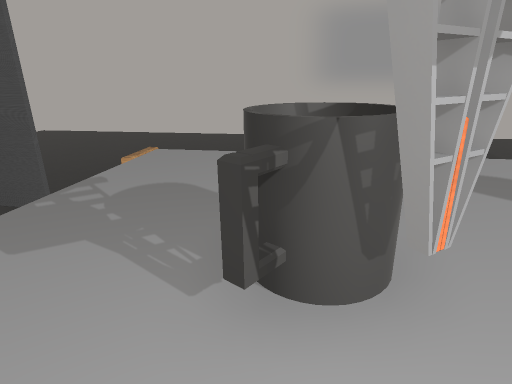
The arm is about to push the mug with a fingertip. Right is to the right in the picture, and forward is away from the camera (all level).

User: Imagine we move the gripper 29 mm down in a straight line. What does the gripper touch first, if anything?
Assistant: Nothing
